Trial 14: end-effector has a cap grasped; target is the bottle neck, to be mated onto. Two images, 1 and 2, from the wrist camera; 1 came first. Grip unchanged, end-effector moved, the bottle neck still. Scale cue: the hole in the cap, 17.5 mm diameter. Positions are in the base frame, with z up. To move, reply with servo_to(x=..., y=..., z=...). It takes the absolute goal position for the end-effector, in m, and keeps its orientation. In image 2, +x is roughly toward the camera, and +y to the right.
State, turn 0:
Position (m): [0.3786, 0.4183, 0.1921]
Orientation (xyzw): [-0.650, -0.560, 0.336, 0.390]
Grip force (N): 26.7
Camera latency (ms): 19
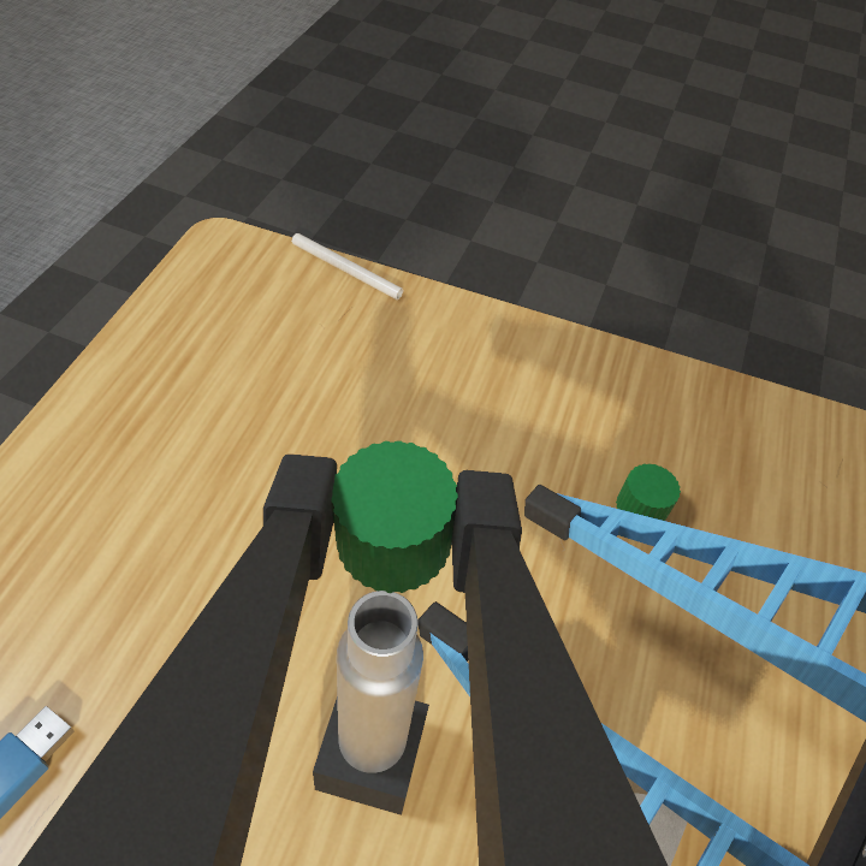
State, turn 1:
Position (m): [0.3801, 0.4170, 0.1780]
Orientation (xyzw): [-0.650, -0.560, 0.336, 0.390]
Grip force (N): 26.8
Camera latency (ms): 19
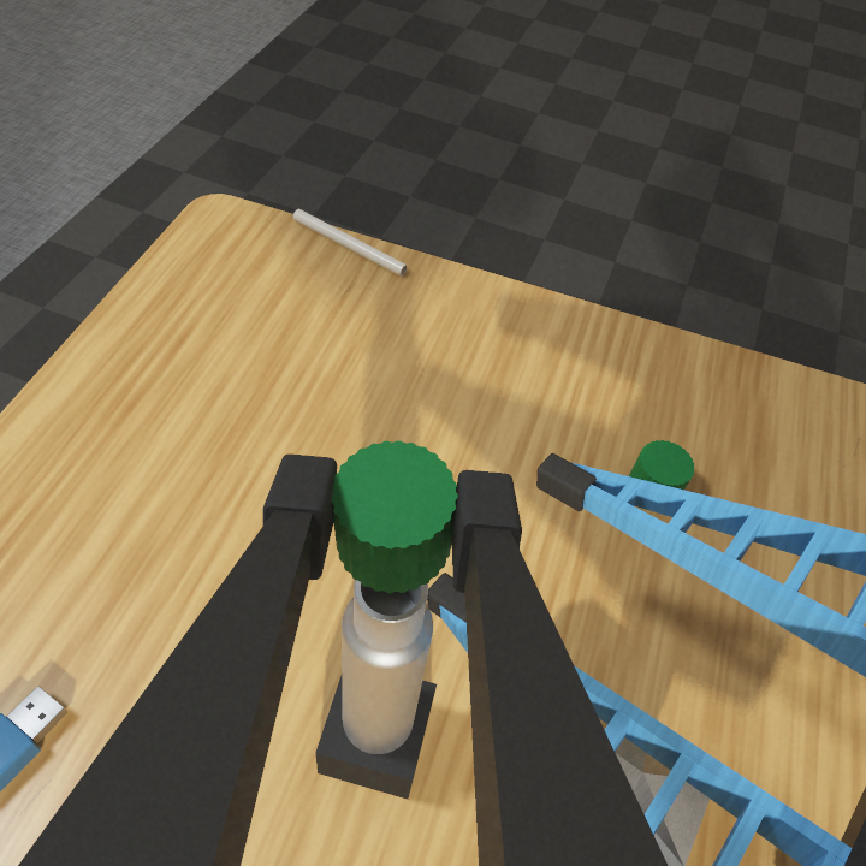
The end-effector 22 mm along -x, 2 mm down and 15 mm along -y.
servo_to(x=0.3581, y=0.4020, z=0.1760)
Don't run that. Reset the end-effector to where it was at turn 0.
servo_to(x=0.3786, y=0.4183, z=0.1921)
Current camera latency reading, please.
19 ms
